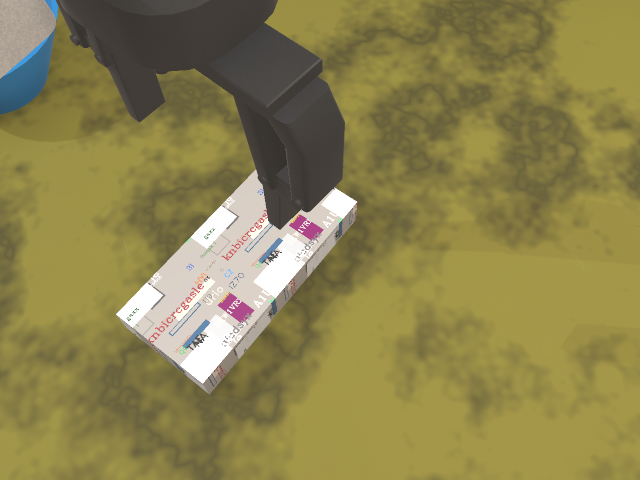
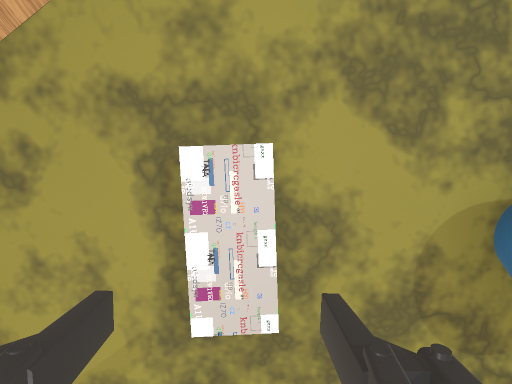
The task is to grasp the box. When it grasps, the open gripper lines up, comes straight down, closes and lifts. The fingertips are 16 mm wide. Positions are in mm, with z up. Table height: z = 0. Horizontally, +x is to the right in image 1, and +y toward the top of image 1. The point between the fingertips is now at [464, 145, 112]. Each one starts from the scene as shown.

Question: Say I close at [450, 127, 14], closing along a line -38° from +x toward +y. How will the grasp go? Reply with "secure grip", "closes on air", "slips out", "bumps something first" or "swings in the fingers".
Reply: secure grip

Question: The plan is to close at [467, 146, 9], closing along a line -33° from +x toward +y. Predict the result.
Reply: It's held firmly, and lifts cleanly.

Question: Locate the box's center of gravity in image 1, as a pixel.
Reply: [244, 263]

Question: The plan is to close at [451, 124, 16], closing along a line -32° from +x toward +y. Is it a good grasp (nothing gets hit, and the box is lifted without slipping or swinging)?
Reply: Yes.

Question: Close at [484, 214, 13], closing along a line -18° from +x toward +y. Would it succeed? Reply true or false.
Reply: false

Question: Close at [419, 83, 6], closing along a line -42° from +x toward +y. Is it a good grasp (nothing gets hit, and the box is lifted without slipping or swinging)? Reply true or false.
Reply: false

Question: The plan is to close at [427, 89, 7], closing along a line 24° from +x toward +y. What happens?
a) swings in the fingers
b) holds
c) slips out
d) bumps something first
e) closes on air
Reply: d

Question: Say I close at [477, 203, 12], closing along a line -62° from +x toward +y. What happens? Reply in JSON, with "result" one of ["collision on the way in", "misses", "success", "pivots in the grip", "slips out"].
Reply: {"result": "collision on the way in"}

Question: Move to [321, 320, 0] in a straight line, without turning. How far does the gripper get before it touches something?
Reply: About 148 mm

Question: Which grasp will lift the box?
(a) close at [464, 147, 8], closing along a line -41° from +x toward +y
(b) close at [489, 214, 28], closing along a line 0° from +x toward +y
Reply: (a)

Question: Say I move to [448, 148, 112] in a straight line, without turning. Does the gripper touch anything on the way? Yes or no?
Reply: No

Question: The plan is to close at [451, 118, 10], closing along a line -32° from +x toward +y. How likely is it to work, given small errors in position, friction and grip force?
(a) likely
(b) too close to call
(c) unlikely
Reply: b
